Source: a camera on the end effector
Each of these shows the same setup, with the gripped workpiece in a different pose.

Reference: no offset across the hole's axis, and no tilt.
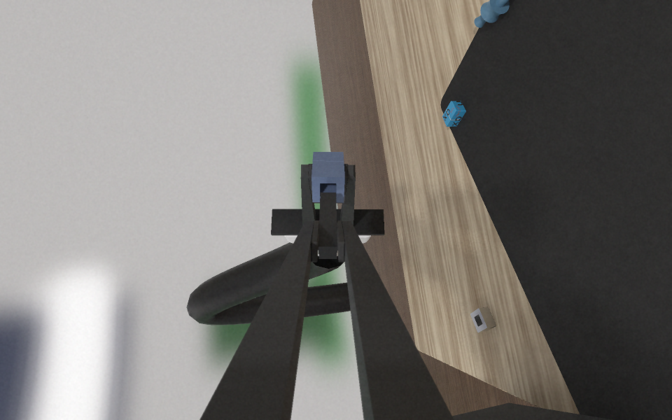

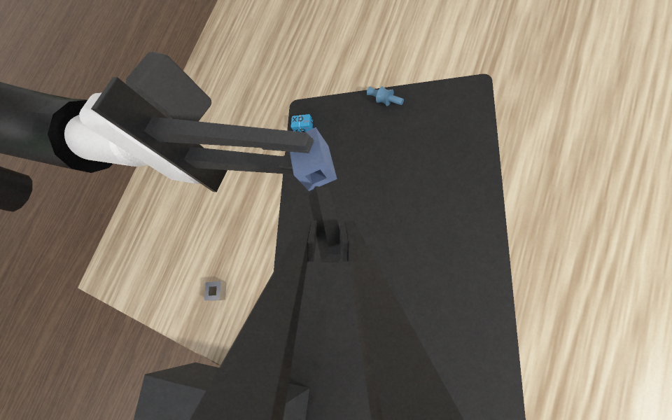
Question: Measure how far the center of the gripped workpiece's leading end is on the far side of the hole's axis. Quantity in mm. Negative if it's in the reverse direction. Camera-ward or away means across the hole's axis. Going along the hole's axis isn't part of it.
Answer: -1.5
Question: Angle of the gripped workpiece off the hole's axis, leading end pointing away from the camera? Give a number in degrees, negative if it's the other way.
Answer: +0.6
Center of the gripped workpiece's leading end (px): [319, 191]

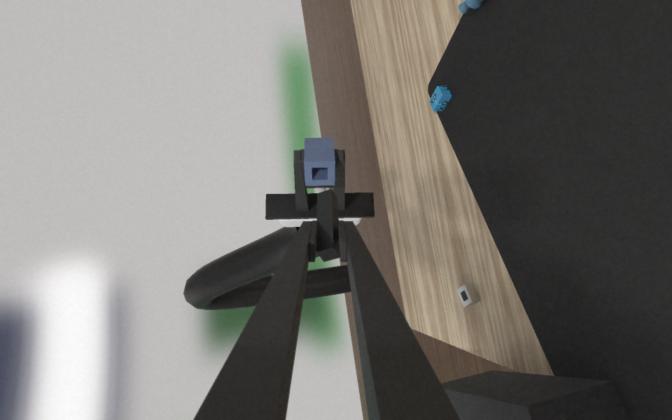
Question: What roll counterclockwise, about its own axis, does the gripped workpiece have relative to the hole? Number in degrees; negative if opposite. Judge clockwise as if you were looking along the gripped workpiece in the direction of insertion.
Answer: +23.3
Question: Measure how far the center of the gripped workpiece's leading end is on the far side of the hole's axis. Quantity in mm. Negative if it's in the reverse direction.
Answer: -2.6
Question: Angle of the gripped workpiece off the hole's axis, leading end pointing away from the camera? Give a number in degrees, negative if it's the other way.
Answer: -1.8
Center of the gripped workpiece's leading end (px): [327, 196]

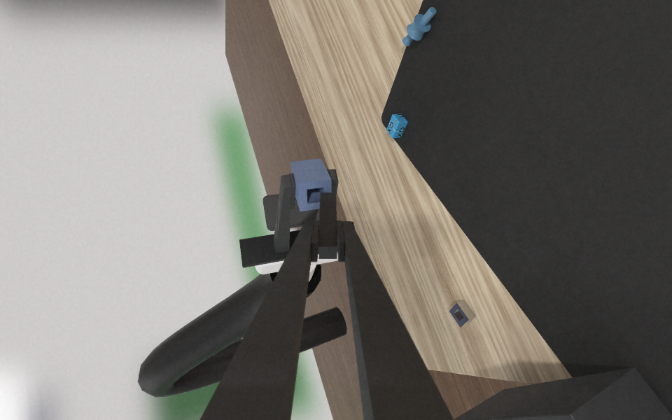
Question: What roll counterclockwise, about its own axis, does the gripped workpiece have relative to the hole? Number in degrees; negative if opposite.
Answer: 0.0
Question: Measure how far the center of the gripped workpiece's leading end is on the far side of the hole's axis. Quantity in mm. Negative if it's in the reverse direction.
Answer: +2.7
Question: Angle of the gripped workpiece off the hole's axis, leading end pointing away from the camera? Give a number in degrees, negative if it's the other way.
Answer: -1.9
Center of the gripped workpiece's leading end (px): [328, 198]

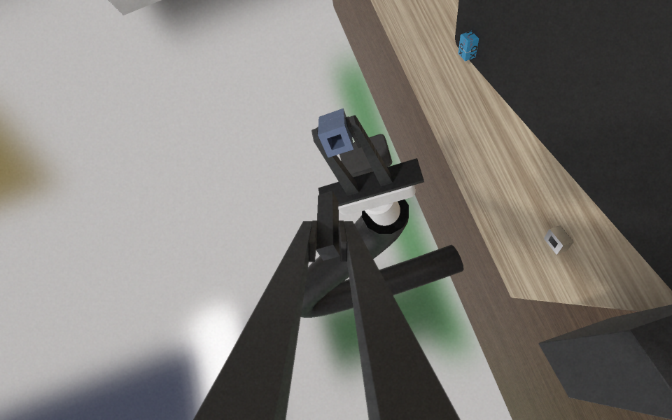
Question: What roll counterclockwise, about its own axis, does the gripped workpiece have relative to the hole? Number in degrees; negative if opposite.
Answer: +2.1
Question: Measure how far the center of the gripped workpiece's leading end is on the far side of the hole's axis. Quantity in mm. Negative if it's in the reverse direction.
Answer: +5.3
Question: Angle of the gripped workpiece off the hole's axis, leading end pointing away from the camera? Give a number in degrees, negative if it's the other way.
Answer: 0.0
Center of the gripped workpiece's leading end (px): [328, 198]

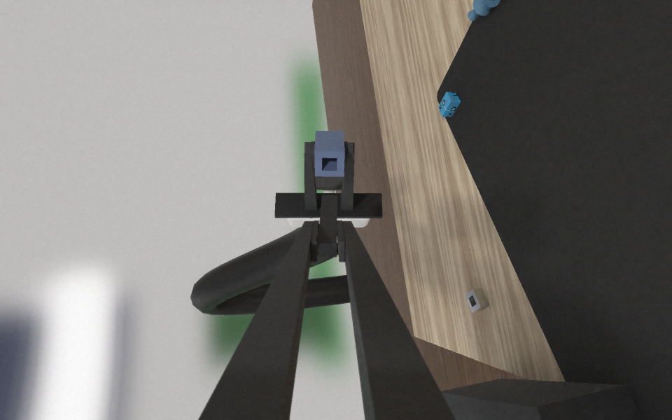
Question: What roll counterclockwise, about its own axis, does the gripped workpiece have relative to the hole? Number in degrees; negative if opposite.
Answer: +0.6
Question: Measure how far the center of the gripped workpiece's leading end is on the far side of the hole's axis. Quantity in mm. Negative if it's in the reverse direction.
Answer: +3.4
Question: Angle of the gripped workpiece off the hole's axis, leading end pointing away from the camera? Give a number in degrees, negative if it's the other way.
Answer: +5.0
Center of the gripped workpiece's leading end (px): [329, 201]

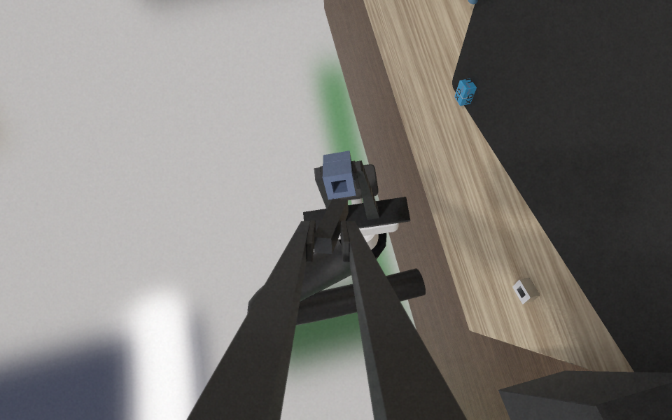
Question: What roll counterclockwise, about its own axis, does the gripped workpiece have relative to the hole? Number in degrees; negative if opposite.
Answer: -5.9
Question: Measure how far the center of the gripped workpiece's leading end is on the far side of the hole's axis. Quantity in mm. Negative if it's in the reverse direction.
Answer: -7.2
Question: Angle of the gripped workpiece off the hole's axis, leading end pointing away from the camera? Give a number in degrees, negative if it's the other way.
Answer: +13.1
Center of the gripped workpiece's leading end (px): [340, 205]

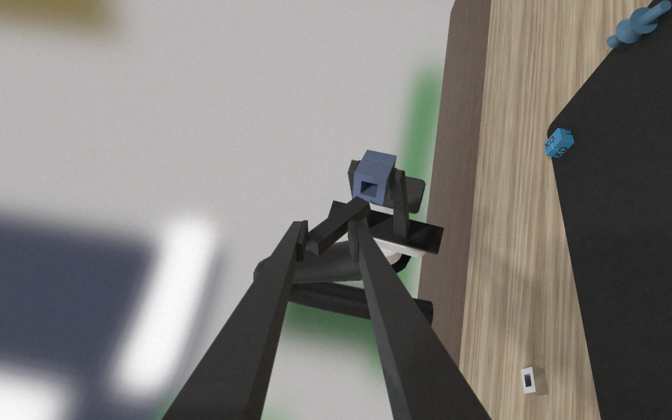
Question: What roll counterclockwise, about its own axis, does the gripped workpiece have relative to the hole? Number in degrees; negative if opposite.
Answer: 0.0
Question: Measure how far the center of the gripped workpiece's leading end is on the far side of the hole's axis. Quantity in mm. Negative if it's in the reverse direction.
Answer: +1.5
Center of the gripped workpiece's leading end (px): [362, 205]
